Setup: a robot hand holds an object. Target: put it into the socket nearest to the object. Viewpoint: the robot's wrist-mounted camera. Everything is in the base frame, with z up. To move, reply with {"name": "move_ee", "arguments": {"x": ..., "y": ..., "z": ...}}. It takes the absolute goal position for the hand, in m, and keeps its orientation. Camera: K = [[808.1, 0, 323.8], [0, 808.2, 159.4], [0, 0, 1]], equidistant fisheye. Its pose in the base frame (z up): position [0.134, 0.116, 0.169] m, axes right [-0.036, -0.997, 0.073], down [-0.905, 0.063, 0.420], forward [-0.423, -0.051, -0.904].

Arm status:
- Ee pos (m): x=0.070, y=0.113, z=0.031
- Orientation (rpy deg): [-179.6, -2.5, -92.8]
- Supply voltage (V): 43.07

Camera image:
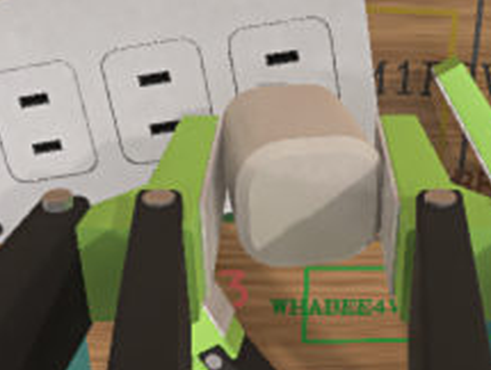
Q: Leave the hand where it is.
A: {"name": "move_ee", "arguments": {"x": 0.070, "y": 0.113, "z": 0.031}}
